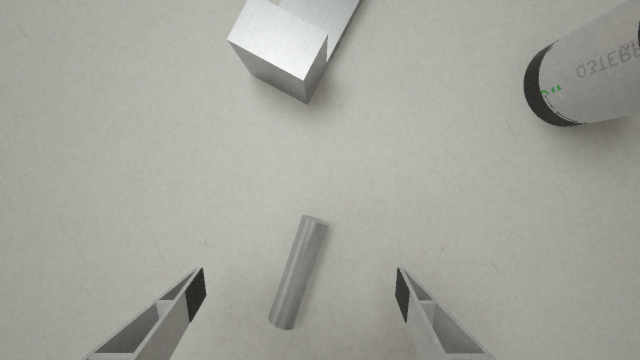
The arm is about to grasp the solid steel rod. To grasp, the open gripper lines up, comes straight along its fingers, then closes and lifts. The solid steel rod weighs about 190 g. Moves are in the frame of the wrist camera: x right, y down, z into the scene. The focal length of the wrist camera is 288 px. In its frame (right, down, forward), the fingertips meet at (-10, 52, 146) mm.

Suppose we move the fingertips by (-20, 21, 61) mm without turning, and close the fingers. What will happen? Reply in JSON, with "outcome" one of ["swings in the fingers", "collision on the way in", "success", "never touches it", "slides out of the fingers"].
{"outcome": "success"}

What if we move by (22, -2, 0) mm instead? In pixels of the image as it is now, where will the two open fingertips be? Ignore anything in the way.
(248, 278) and (439, 278)

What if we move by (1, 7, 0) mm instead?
(207, 294) and (398, 294)

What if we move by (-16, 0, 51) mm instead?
(211, 255) and (352, 255)
